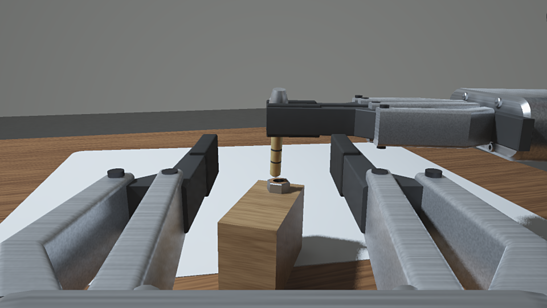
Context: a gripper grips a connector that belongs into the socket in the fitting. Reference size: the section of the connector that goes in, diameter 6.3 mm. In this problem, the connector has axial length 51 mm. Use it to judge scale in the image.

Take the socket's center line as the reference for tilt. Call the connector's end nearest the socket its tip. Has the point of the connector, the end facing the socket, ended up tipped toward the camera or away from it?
Away from it
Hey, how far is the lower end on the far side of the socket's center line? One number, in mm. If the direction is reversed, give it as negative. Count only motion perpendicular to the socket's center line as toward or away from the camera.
0
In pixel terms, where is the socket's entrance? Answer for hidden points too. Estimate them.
(278, 180)
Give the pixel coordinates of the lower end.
(275, 175)
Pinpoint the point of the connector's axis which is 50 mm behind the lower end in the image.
(279, 91)
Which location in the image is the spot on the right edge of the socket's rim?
(284, 180)
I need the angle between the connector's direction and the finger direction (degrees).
88.8°
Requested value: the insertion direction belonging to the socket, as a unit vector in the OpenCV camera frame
[-0.02, 0.96, 0.27]
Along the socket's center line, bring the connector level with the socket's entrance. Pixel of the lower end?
(275, 180)
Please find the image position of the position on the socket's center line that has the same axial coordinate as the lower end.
(278, 175)
